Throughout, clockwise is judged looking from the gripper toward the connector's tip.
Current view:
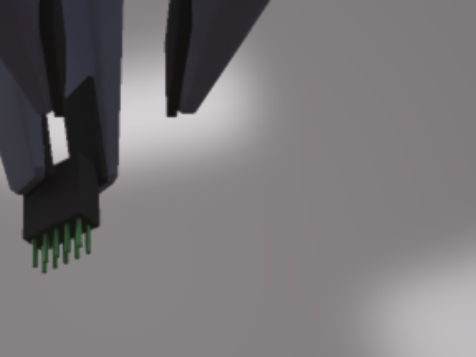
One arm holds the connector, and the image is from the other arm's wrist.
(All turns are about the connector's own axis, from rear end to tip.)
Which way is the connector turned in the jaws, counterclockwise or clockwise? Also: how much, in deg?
Counterclockwise, 26 deg

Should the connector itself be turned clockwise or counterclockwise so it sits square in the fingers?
Clockwise

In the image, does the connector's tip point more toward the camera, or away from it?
Toward
